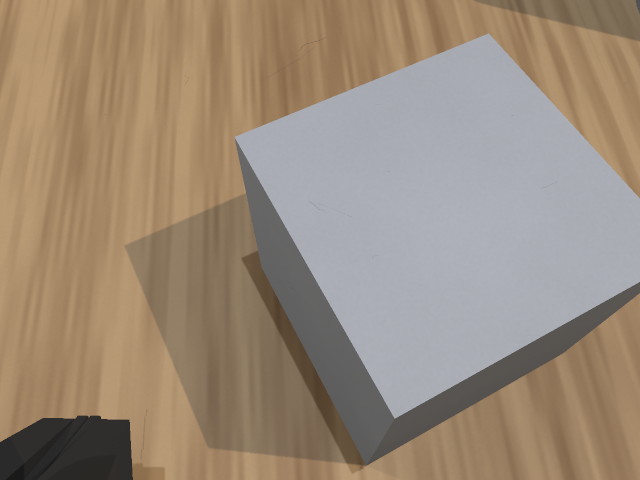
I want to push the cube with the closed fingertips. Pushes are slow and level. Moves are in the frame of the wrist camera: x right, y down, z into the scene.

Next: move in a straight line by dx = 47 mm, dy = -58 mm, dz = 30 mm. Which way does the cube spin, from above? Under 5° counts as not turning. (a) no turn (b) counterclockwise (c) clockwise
c

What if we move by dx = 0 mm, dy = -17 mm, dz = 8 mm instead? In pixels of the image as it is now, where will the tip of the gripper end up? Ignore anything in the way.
(108, 352)

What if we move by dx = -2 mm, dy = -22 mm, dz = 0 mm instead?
(84, 336)

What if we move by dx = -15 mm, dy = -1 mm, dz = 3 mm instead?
(20, 443)

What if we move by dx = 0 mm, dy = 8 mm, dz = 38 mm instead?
(152, 431)

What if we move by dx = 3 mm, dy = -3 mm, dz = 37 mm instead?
(163, 389)
